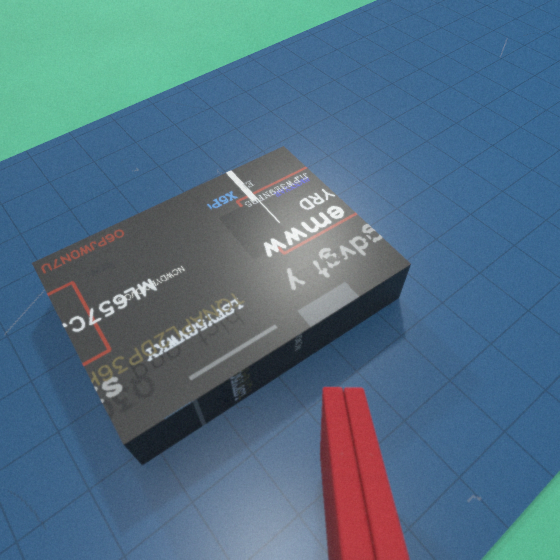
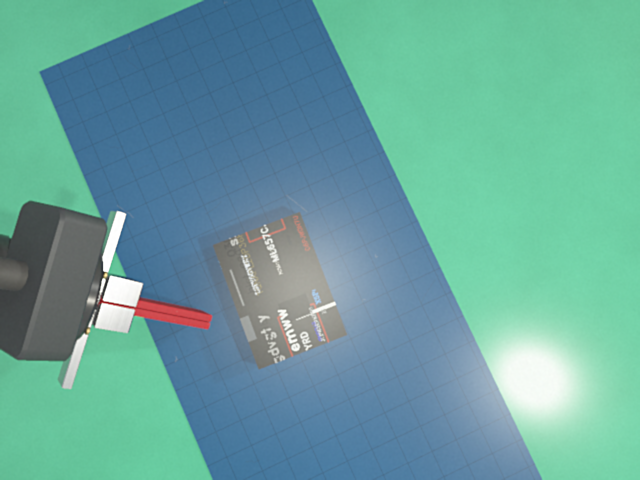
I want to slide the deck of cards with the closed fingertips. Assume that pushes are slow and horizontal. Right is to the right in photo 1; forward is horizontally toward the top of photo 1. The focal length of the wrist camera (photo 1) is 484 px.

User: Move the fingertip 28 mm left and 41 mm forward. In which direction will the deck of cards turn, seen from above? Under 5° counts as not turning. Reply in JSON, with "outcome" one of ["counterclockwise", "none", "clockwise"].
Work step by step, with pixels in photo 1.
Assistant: The push goes from [340, 420] to [239, 288].
In photo 1, it goes mostly up.
The center of mass is at [223, 281]. Projected to the push's height, it's at [222, 273].
The push's line passes through the center of mass.
Pushing up, through the center of mass, slides it with almost no turn.
Answer: {"outcome": "none"}
